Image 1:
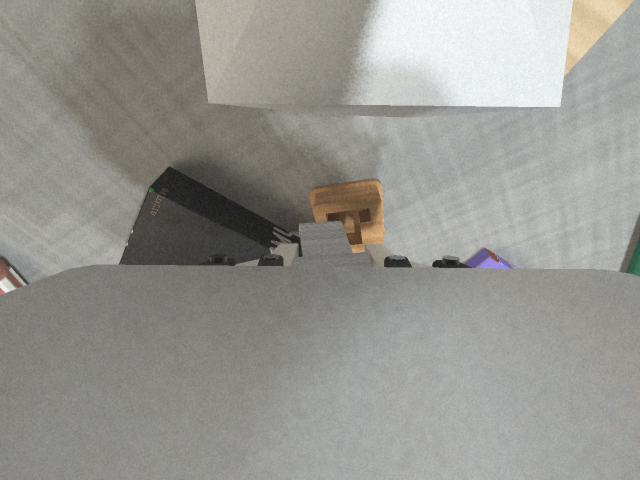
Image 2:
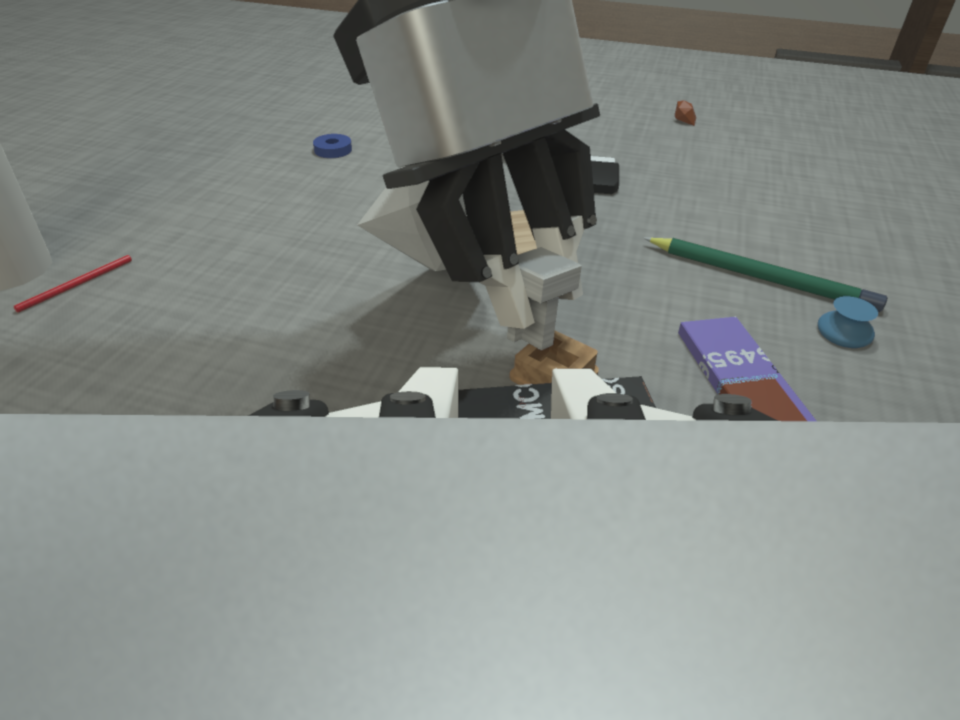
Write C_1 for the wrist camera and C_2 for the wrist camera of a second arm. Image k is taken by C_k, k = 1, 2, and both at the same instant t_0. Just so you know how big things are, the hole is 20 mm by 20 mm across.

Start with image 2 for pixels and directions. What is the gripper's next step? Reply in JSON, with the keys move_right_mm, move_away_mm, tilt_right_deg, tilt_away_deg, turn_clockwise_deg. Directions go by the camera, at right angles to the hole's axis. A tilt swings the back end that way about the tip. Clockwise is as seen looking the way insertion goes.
{"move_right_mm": 11.7, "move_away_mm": 8.2, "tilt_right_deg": -1, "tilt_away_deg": -9, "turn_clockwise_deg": -10}
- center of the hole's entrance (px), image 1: (350, 228)
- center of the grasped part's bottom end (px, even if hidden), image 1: (320, 239)
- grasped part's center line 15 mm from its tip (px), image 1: (324, 260)
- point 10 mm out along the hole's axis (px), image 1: (351, 241)
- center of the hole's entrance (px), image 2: (556, 353)
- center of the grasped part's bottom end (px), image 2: (533, 340)
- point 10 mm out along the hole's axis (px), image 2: (558, 337)
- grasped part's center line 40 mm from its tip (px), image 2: (542, 261)
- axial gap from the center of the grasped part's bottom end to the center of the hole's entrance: 13 mm
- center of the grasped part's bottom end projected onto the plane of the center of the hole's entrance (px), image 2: (531, 362)
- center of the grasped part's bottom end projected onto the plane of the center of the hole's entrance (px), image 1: (320, 221)
